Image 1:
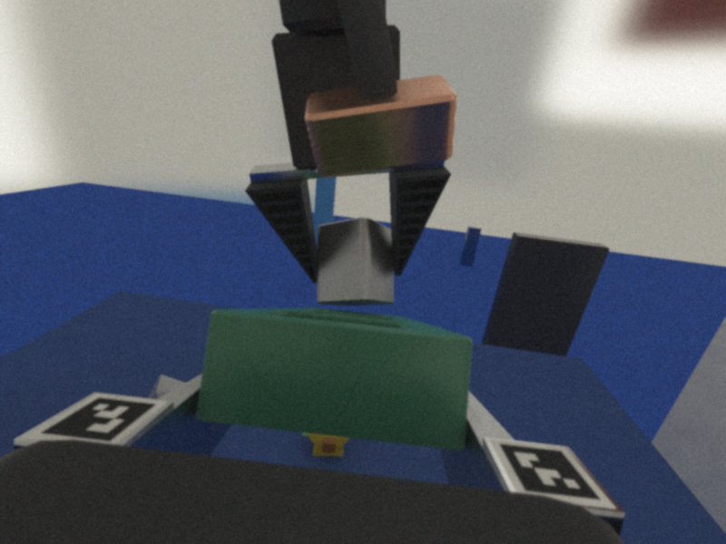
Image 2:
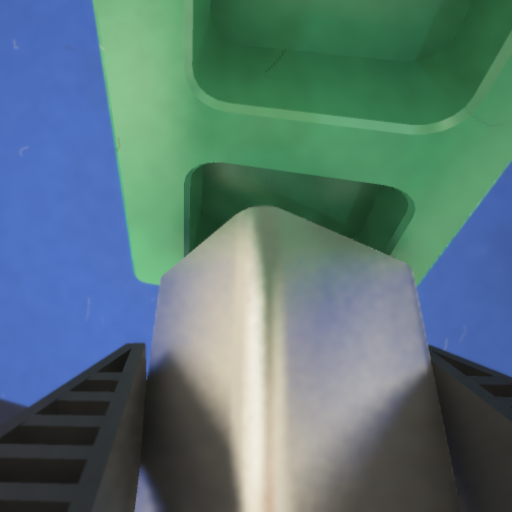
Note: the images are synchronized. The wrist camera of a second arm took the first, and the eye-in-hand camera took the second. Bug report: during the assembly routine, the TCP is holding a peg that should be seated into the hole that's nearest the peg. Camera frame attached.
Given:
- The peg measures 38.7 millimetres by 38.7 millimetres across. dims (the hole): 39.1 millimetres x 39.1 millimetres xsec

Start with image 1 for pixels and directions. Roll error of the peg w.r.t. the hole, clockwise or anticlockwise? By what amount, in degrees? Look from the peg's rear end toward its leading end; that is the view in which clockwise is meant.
30 deg clockwise
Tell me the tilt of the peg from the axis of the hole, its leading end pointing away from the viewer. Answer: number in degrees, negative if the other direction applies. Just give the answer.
-3
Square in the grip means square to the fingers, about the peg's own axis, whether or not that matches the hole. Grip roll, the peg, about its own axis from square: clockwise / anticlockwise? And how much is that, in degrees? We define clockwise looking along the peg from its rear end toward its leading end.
31 deg clockwise
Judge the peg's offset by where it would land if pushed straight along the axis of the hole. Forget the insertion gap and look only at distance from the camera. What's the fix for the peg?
Move it toward the camera.
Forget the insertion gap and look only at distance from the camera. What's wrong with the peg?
Too far from the camera.
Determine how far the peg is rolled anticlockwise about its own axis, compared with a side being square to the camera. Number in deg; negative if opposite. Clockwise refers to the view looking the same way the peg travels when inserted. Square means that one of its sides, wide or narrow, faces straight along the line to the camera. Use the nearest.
-32
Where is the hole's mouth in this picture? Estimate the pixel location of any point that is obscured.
(355, 312)
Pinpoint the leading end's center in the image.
(356, 304)
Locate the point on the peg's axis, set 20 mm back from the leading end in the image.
(356, 272)
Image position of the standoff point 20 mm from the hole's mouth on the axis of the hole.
(358, 280)
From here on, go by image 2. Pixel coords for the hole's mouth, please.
(282, 242)
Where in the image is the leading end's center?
(277, 274)
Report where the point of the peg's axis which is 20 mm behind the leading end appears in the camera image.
(279, 371)
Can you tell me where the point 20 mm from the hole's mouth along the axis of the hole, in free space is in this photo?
(273, 331)
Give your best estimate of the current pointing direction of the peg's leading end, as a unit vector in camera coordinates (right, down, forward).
[0.11, -0.82, 0.56]
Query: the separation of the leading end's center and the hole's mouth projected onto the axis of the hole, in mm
5.3
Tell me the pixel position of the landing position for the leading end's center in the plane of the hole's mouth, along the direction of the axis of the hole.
(279, 253)
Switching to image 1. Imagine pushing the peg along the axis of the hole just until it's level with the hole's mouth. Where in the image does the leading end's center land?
(355, 312)
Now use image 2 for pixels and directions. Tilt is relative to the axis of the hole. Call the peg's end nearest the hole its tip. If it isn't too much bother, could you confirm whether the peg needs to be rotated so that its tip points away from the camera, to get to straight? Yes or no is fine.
Yes
